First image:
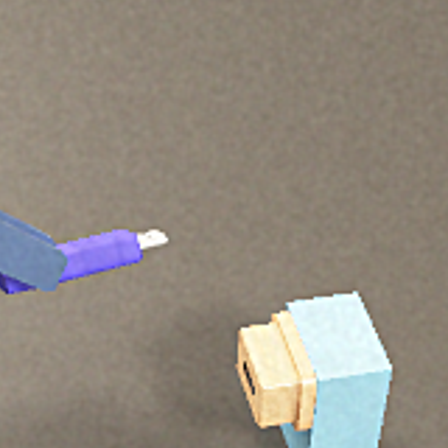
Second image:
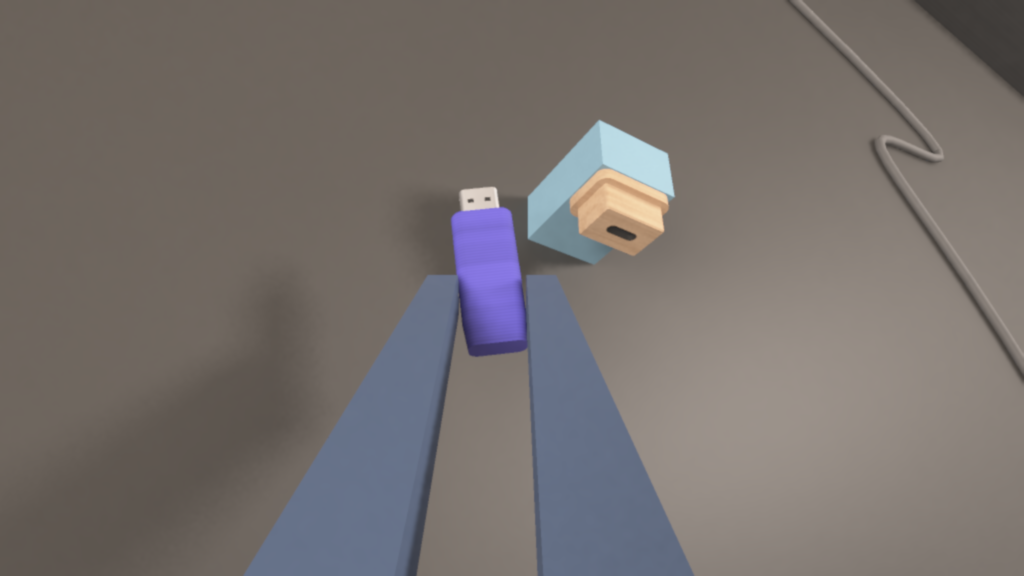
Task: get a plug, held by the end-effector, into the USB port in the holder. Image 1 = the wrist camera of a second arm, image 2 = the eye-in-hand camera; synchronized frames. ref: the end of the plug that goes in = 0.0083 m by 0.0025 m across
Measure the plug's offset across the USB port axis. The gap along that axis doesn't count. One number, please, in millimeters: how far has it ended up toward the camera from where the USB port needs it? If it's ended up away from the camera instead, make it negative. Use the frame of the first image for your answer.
-28.4 mm
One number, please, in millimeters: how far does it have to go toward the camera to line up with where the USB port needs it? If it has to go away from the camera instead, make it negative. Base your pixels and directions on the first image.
+28.4 mm
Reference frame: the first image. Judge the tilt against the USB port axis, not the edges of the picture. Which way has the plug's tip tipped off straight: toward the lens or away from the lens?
Away from the lens, by 6°.
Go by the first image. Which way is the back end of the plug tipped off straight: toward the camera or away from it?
The back end is tipped toward the camera.
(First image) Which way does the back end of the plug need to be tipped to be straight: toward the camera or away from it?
The back end needs to be tipped away from the camera.
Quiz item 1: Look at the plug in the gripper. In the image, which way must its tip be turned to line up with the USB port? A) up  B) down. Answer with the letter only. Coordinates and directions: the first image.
B
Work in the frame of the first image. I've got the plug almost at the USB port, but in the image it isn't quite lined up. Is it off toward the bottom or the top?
top
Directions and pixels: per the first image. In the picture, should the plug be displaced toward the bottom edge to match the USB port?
Yes
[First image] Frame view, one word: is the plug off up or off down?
up
